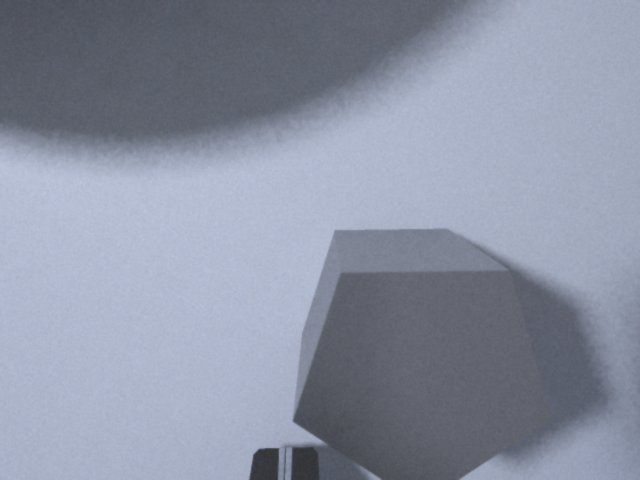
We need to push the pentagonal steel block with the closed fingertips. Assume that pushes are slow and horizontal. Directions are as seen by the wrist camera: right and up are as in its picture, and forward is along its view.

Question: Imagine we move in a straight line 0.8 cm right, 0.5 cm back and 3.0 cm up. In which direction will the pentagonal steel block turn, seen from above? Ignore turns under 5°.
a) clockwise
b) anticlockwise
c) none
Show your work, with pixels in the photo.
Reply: The push goes from [286, 453] to [322, 325].
In the photo, it goes mostly up.
The center of mass is at [403, 334]. Projected to the push's height, it's at [393, 312].
The push's line passes left of the center of mass.
Pushing up, left of the center of mass, turns it clockwise.
Answer: a
